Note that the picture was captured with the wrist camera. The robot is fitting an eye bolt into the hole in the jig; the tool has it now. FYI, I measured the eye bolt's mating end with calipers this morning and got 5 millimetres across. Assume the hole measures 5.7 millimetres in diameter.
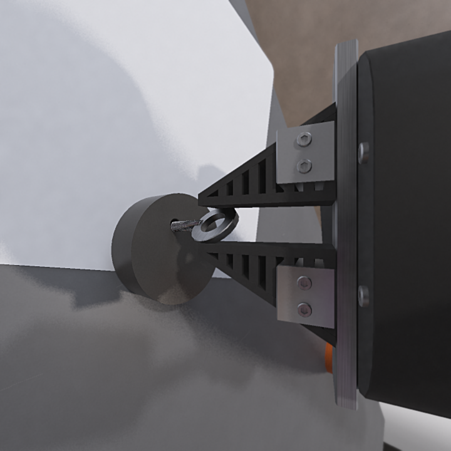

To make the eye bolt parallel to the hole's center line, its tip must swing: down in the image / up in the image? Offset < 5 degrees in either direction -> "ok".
ok
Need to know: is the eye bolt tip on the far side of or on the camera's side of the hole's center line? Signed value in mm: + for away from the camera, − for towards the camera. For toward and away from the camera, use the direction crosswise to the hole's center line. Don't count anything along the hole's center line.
-1
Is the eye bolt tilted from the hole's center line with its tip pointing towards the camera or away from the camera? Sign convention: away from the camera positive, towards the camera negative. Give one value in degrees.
3
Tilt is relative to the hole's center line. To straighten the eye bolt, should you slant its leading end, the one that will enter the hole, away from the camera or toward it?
toward
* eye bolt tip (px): (174, 226)
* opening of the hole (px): (175, 224)
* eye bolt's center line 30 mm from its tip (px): (218, 224)
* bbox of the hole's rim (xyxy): [170, 218, 179, 230]
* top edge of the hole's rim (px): (175, 218)
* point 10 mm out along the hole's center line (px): (188, 224)
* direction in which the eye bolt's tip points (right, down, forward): [-0.73, 0.03, 0.69]
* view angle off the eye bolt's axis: 35 degrees
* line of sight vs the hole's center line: 38 degrees
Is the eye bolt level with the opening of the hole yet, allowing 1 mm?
yes
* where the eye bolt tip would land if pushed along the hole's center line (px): (174, 226)
